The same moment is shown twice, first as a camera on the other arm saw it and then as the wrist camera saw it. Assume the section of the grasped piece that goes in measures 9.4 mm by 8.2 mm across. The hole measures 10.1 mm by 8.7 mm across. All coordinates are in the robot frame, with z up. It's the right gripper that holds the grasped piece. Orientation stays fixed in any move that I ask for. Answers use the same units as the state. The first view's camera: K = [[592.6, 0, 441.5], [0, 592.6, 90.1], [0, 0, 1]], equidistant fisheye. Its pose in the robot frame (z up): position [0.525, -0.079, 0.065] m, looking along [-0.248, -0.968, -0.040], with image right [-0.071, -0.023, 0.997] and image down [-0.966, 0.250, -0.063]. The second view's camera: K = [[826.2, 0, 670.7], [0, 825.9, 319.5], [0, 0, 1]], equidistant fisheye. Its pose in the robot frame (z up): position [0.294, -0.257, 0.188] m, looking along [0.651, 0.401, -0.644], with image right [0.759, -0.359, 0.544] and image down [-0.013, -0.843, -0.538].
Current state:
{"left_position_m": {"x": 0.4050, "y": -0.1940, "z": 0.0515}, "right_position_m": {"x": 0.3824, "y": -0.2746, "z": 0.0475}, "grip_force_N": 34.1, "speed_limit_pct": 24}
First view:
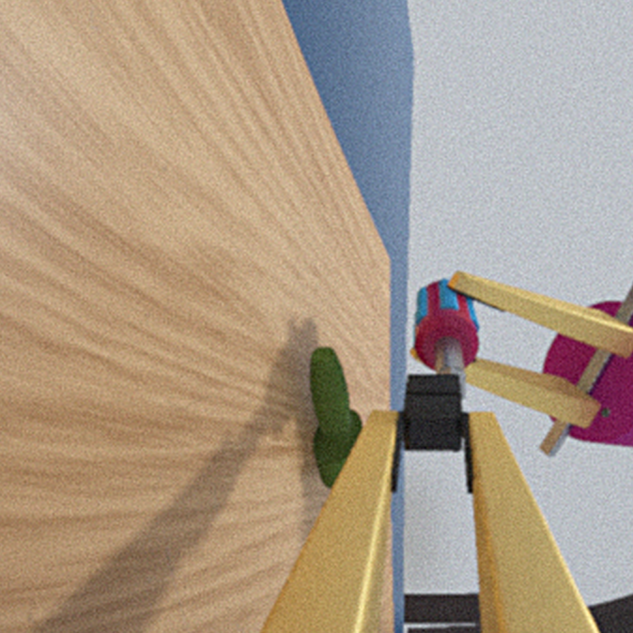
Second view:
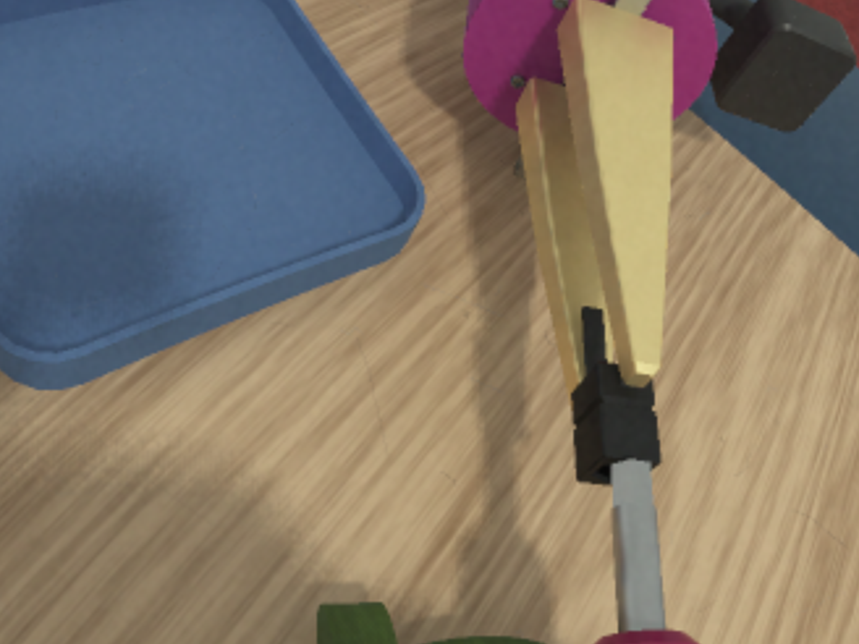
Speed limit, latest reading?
24%

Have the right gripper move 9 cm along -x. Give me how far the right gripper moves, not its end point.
{"x": -0.0900, "y": 0.0000, "z": 0.0000}
